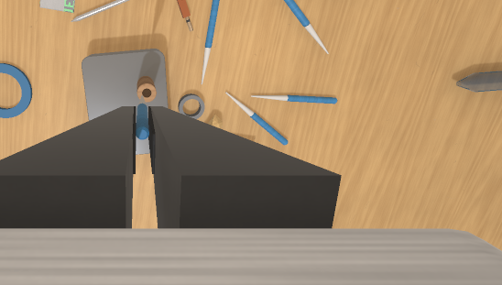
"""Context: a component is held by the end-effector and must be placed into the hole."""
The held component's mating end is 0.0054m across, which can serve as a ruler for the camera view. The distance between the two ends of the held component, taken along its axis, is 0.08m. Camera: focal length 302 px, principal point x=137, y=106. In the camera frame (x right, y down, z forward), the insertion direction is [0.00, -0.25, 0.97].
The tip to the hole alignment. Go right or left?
right
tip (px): x=142, y=96
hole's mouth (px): x=146, y=93
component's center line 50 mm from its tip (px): x=142, y=115
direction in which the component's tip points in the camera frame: [0.01, -0.24, 0.97]
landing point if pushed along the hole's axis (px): x=142, y=92
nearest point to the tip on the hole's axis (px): x=147, y=96
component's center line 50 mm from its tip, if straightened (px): x=143, y=116
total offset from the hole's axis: 3 mm
